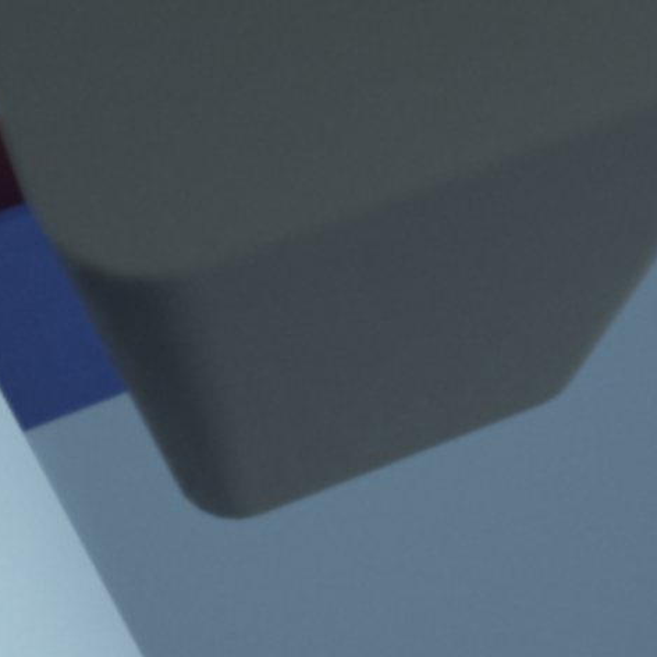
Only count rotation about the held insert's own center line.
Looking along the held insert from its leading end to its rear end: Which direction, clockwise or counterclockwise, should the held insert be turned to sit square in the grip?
Counterclockwise

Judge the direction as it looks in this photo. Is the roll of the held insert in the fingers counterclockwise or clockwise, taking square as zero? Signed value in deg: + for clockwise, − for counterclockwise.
-22

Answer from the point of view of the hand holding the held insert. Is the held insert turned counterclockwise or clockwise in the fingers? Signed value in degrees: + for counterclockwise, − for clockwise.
22

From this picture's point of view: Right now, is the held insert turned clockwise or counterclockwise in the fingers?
Counterclockwise
